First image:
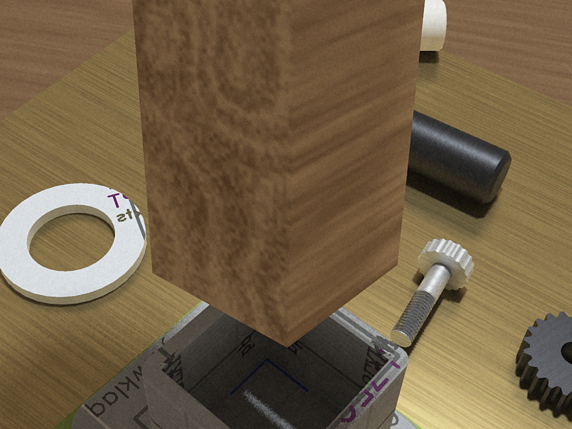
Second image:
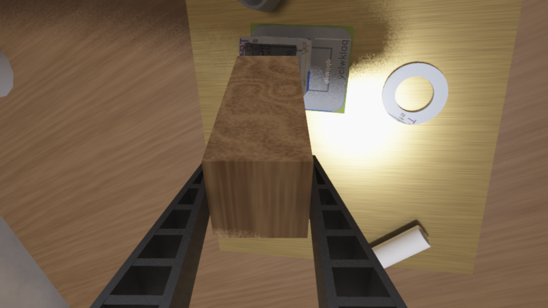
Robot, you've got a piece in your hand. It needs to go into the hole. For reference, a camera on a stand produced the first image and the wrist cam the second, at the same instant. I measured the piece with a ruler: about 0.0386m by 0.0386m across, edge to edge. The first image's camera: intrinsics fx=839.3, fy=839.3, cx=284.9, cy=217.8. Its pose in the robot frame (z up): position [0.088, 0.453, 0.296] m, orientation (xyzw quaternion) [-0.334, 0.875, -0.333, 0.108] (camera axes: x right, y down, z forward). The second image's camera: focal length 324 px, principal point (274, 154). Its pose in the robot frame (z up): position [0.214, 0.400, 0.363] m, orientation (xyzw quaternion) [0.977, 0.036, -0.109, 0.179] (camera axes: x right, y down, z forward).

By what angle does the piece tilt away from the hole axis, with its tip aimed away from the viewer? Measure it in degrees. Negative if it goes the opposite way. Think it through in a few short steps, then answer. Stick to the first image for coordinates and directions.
Tip at (276, 268)
50 mm back along its center line: (279, 52)
If it were straight, that would be at (283, 96)
The difference has a component of 54.6 px away from the viewer
At about 3.48 px/mm, that's 54.6 / 3.48 = 15.7 mm
Its back end leans asin(15.7 / 50) = 18° that way, so its tip points toward the viewer
Answer: -18
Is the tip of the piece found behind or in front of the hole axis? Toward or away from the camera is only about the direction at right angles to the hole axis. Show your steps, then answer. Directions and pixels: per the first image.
The first image: tip at (276, 268), hole at (276, 363)
The second image: tip at (267, 84), hole at (269, 71)
Let g be the gap along the axis, d the offset away from the first image's camera, and s the offset to the right in the first image
s ≈ -0.9 mm
In the first image it looks 20.6 mm out along the axis: 0.52 g + 0.85 d = 20.6
In the second image it looks 7.3 mm across the axis (down is positive): 0.97 d + 0.23 s = 7.3
Solving: g = 27.0 mm, d = 7.7 mm
Answer: behind
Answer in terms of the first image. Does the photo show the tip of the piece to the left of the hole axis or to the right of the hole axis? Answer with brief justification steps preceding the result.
Tip at (276, 268), hole at (276, 363)
Gap along the axis ≈ 27.0 mm
Pushed straight in, it lands at (273, 335)
Its miss has a component of 3.7 px to the left
Scale that way ≈ 4.11 px/mm
Offset = 3.7 / 4.11 = 0.9 mm
Answer: left
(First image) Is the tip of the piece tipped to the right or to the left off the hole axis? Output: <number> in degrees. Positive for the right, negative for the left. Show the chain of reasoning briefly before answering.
Tip at (276, 268)
50 mm back along its center line: (279, 52)
If it were straight, that would be at (283, 96)
The difference has a component of 5.8 px to the left
At about 5.42 px/mm, that's 5.8 / 5.42 = 1.1 mm
Its back end leans asin(1.1 / 50) = 1° that way, so its tip points to the right
Answer: +1
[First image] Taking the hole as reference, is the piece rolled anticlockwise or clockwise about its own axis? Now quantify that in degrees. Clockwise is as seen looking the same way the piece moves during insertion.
anticlockwise, 1 degree
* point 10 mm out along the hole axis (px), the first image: (277, 340)
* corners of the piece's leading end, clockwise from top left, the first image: (152, 273), (268, 207), (397, 264), (287, 347)
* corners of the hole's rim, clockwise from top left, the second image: (244, 43), (296, 45), (293, 99), (244, 95)
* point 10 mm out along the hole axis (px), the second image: (266, 73)
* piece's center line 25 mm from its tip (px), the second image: (266, 99)
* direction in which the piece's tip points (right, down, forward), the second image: [0.01, -0.56, 0.83]
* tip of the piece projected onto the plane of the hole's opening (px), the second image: (276, 79)
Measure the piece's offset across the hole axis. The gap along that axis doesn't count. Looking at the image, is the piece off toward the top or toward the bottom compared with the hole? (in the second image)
It's off toward the bottom of the image.
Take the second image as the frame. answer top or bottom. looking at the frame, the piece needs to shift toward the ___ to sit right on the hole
top
